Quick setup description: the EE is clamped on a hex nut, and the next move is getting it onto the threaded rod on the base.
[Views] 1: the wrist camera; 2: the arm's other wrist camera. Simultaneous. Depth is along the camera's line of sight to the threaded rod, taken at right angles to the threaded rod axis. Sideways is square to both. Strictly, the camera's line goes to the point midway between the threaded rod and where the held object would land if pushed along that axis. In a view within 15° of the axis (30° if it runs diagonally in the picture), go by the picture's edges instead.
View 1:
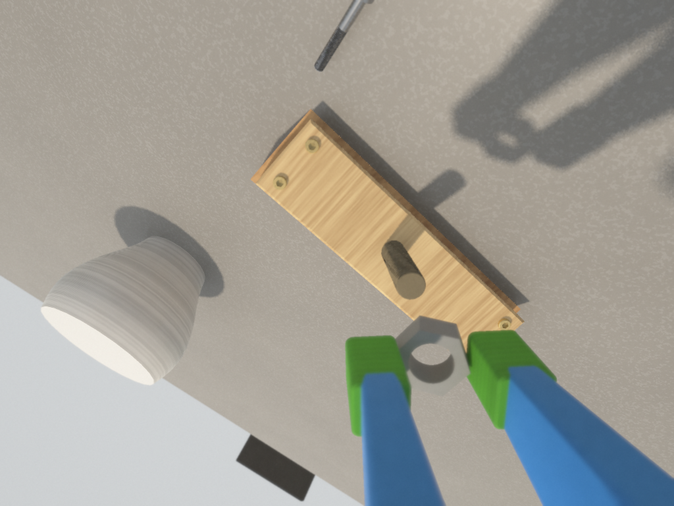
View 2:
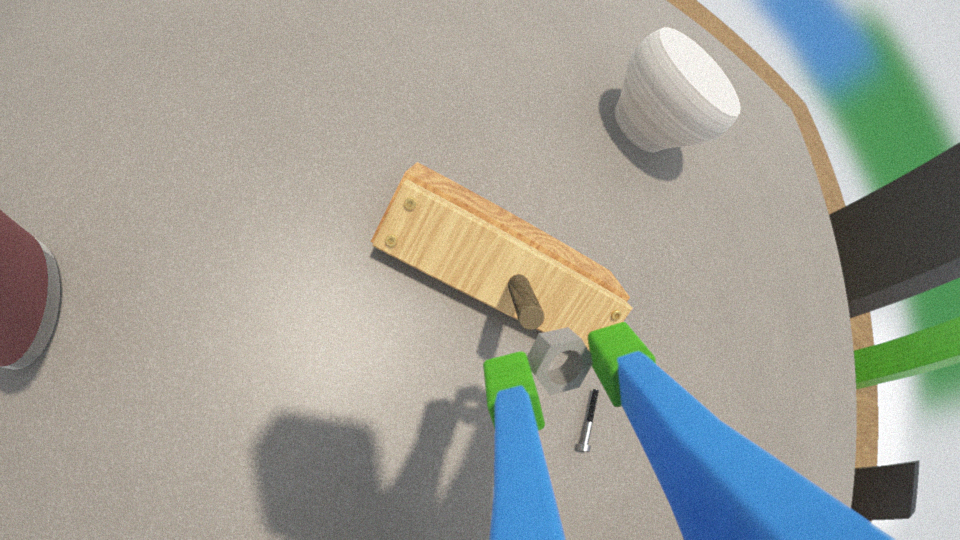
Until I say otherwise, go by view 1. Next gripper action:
Tilt the hex nut's tail end 11° right and 6° away from the camera, pivoting on its leading end. Shift the hex nut 0.0023 m right and 0.0018 m towards the camera. Then guide it straight on.
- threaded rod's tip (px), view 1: (411, 286)
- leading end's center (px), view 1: (430, 346)
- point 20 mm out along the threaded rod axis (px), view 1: (430, 321)
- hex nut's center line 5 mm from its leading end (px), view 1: (431, 359)
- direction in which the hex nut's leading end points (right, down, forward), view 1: [0.18, -0.29, 0.94]
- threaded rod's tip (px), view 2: (531, 318)
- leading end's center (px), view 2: (553, 354)
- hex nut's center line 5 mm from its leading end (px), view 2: (562, 364)
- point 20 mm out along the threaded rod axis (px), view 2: (545, 352)
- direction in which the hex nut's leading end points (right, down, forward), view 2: [-0.26, -0.26, 0.93]
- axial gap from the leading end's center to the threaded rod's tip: 0.0260 m
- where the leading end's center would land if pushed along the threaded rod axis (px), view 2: (534, 309)
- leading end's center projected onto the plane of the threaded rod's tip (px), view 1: (406, 295)

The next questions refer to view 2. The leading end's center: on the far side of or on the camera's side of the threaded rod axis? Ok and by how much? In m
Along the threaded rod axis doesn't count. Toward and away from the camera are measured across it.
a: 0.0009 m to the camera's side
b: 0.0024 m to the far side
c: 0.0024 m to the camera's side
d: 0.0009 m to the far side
c

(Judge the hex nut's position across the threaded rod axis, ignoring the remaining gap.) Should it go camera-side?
No.
